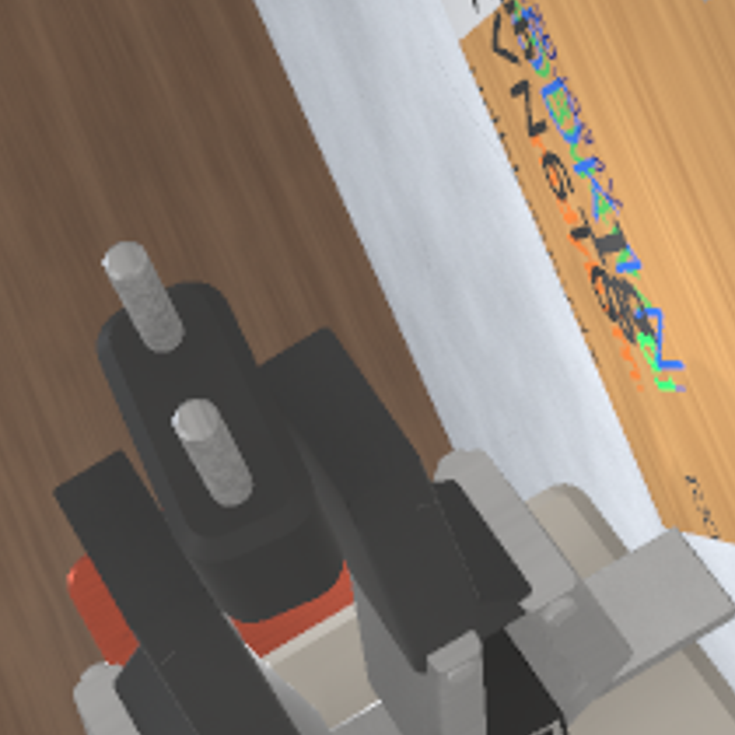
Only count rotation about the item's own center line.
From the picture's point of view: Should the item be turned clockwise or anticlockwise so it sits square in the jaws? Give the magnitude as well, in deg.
7.5° anticlockwise
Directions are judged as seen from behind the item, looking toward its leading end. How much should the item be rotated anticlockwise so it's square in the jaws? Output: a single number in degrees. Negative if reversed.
-7.5
